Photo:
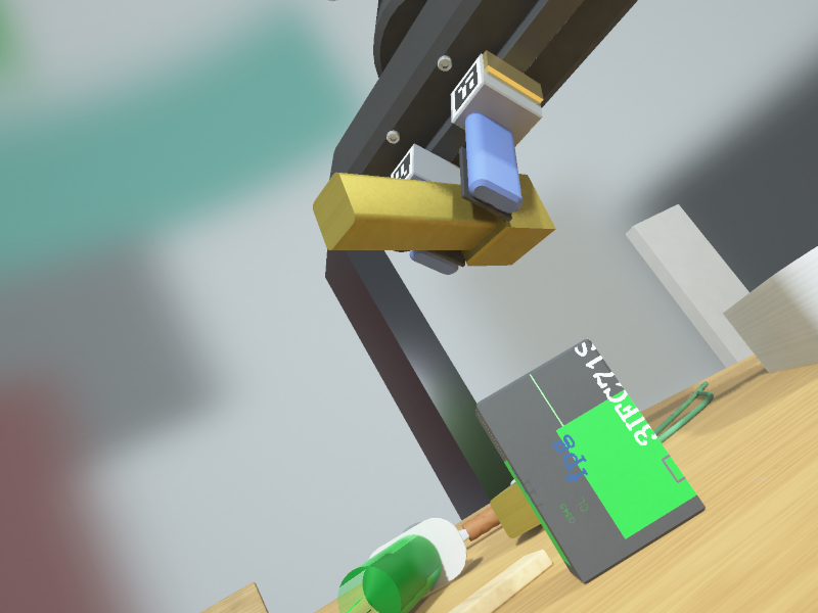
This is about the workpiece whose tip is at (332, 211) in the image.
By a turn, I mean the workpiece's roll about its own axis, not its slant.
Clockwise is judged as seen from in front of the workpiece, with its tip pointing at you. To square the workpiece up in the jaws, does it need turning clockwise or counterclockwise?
counterclockwise
